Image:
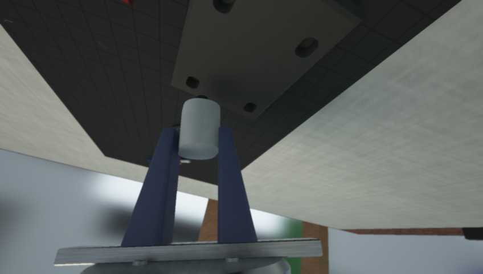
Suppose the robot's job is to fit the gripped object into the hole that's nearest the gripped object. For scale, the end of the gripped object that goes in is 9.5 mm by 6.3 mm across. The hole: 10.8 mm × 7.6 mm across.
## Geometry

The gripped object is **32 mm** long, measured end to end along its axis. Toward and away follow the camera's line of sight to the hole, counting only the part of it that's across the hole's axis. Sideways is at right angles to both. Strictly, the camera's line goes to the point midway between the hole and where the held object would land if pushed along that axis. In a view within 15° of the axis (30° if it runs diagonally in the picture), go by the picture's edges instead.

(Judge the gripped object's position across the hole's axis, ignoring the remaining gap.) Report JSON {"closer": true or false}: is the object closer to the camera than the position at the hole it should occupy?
{"closer": true}
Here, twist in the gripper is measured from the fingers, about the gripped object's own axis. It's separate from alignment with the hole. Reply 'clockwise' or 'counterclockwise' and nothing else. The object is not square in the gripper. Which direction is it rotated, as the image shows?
clockwise
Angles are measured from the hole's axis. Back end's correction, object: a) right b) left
b
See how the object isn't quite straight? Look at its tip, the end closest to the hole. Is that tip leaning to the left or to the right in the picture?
Left
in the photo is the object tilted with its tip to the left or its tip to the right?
left
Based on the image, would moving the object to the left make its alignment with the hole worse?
No
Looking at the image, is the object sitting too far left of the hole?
No
